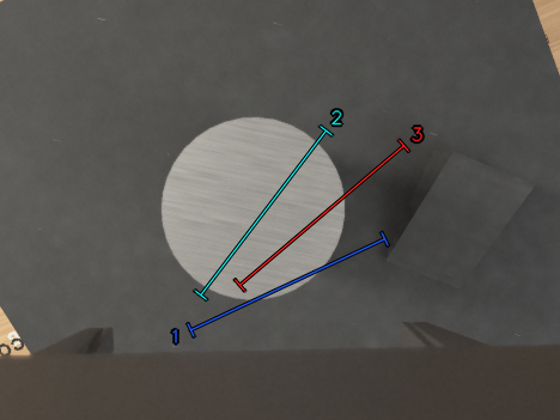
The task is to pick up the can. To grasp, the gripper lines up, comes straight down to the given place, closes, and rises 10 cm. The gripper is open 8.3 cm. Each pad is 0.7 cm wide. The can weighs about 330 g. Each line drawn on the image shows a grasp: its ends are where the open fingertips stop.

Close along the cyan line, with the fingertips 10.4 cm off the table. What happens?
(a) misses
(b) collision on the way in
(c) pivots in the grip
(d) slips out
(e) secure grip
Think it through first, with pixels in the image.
Open fingertips: [200, 295] and [326, 130]
Way in: clear.
The fingers overlap it by 1.8 cm from their tips.
Width at the pads: 6.5 cm
Once gripped, the pads press on it head-on.
Weight: about 330 g
Center of mass: [247, 195], 0.6 cm horizontally from the middle of where it's gripped
The pads can hold that.
Answer: e
